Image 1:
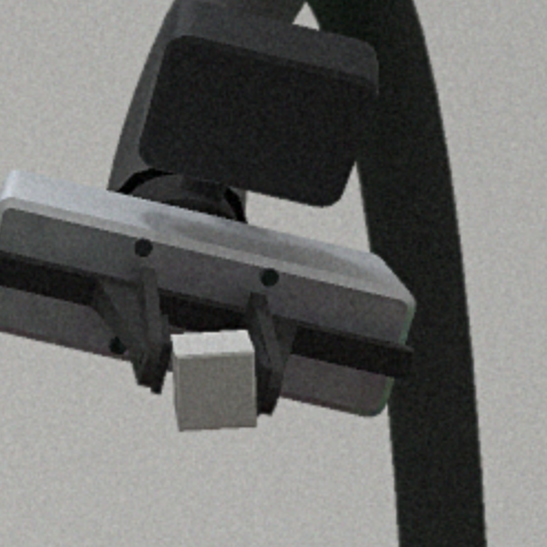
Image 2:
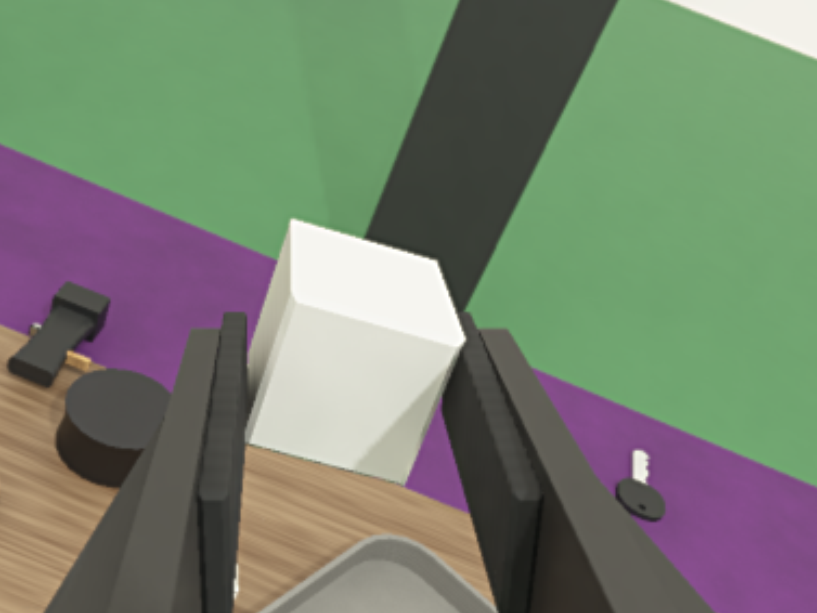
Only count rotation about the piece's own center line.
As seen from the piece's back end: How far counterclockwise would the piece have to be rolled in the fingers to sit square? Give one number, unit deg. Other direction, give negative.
+17
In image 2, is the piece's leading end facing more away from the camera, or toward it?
Away
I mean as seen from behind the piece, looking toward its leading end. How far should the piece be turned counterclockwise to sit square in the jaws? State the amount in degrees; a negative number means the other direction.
+17
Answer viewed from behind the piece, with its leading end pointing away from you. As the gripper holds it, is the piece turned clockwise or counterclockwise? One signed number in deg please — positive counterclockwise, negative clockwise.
-17
